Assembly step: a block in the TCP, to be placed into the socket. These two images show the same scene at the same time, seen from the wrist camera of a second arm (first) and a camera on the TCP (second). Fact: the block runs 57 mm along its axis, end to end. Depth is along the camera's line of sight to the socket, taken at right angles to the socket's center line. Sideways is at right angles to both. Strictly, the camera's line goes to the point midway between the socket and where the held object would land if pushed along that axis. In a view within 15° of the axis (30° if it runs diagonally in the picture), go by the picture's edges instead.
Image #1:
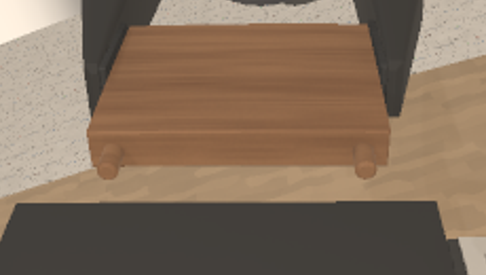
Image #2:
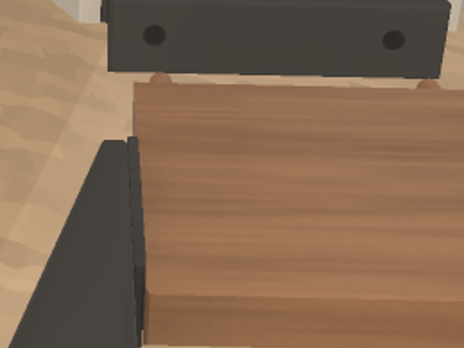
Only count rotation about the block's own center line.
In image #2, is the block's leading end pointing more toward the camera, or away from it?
away
